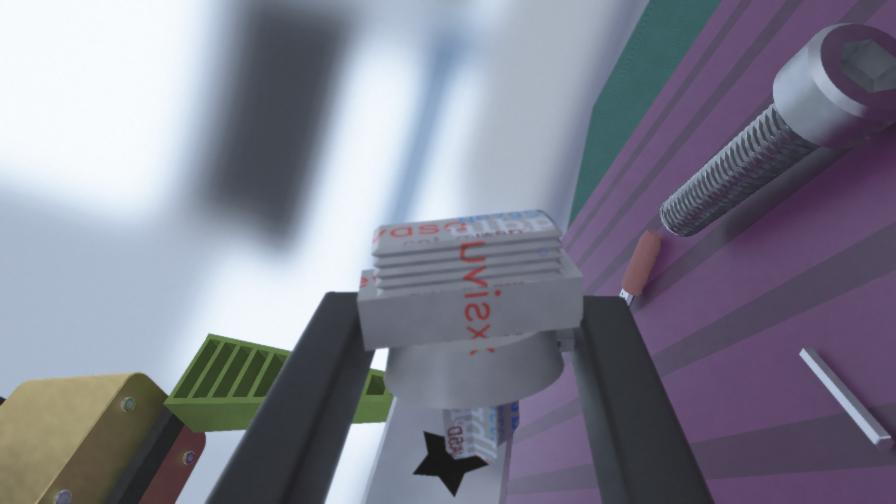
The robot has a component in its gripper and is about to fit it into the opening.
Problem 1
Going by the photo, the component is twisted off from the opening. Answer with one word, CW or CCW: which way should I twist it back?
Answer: CW

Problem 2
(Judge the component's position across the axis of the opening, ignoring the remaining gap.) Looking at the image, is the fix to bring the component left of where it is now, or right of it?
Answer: The fix is to bring it left.

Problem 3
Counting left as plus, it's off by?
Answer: -8 mm

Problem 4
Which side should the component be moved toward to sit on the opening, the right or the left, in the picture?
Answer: left

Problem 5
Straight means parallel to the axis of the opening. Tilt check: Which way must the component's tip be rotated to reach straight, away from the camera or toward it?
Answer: The tip must be rotated 19° away from the camera.

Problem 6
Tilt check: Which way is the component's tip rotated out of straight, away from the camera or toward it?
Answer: The tip is rotated 19° toward the camera.

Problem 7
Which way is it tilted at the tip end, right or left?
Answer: right

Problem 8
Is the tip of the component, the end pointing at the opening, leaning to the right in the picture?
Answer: Yes

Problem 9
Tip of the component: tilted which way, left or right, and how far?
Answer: 3° to the right

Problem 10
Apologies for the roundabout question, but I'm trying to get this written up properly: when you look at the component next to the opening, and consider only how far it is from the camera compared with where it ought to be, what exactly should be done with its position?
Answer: Move it farther from the camera

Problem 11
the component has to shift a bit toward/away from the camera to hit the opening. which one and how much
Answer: away, 1 mm

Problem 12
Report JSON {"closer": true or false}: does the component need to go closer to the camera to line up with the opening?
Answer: {"closer": false}
